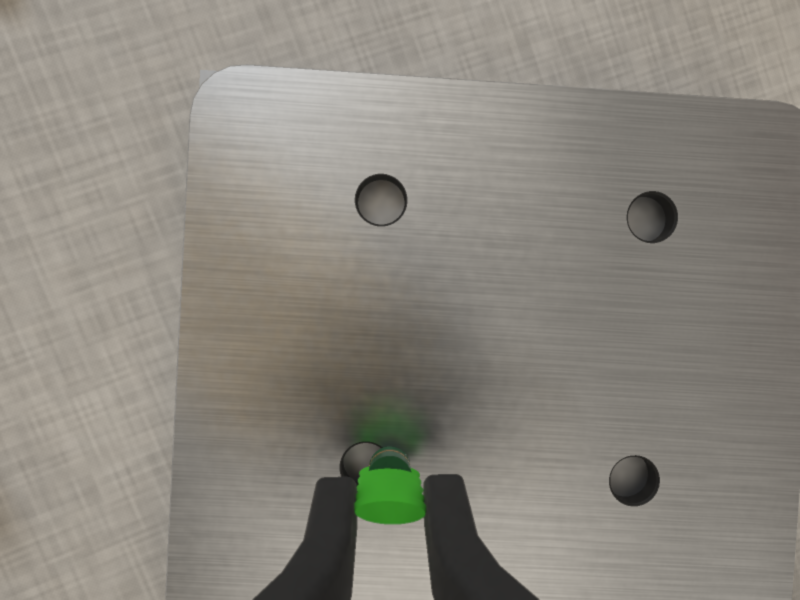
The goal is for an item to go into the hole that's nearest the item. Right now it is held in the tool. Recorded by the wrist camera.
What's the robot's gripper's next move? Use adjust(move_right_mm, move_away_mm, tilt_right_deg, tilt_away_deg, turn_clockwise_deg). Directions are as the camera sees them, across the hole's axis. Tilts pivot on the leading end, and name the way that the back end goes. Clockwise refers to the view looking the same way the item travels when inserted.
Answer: adjust(-5.3, 0.4, 0, 3, 0)
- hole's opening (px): [365, 467]
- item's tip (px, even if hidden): [389, 467]
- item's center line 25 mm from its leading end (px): [390, 505]
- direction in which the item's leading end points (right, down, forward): [-0.02, 0.04, 1.00]
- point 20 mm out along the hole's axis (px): [361, 503]
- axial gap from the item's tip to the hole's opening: 0.4 mm
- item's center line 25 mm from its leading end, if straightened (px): [390, 514]
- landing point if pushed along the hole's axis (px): [389, 466]
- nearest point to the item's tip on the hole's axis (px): [365, 468]
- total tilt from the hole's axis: 3°
